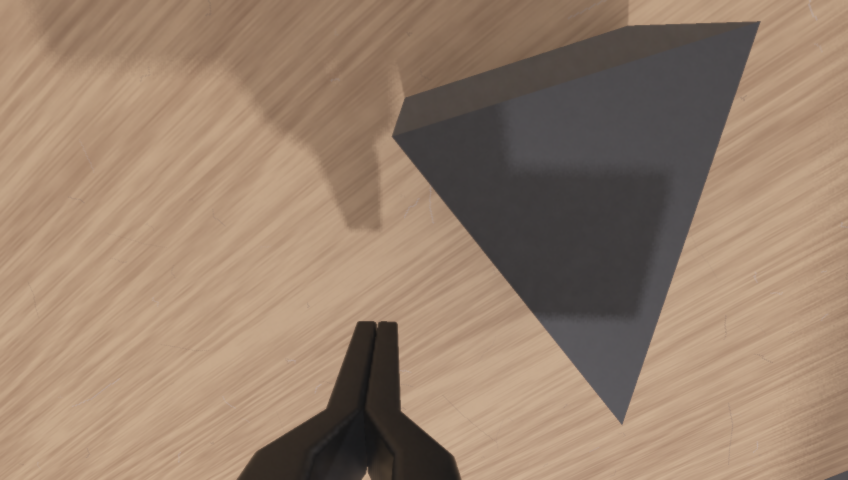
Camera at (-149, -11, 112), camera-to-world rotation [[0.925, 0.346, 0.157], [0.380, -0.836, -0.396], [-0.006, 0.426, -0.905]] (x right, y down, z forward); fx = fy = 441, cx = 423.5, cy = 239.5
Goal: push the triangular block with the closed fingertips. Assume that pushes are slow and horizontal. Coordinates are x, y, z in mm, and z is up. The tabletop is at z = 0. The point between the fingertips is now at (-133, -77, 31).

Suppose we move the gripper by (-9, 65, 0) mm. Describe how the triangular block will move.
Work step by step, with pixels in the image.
The push goes from (378, 353) to (458, 50).
In the image, it goes mostly up.
The center of mass is at (554, 185). Projected to the push's height, it's at (567, 199).
The push's line passes left of the center of mass.
Pushing up, left of the center of mass, turns it clockwise.
Answer: It slides, and turns clockwise by about 30° (seen from above).
